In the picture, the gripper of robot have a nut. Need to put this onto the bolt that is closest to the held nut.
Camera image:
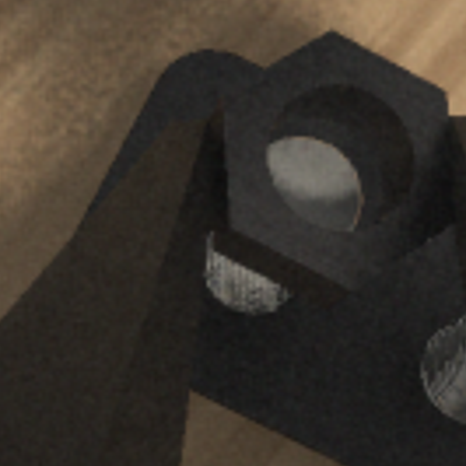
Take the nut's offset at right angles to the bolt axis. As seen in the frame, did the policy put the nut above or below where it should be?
Below
